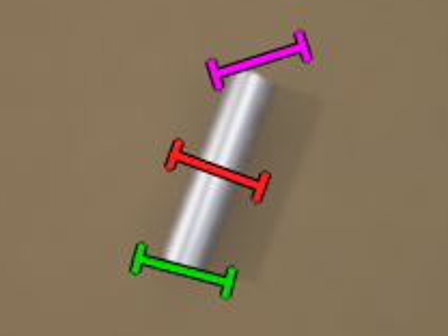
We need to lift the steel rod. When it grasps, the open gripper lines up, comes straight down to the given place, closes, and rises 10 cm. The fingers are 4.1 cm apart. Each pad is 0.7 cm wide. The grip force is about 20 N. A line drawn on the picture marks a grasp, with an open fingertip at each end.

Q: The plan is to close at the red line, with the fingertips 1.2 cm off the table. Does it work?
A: Yes.
